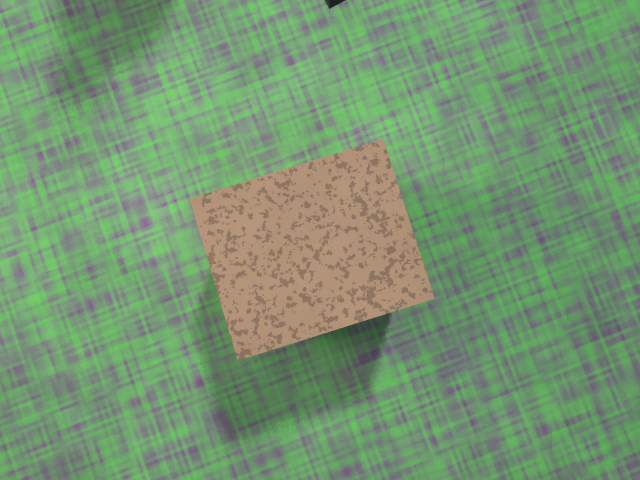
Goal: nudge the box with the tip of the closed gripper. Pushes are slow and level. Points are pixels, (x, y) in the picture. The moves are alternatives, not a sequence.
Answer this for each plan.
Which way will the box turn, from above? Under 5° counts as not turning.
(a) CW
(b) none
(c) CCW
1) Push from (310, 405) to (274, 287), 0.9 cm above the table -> a
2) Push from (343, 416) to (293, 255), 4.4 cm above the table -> a
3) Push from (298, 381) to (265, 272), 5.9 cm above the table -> a
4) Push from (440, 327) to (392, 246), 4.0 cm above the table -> c
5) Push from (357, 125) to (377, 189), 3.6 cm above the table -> a
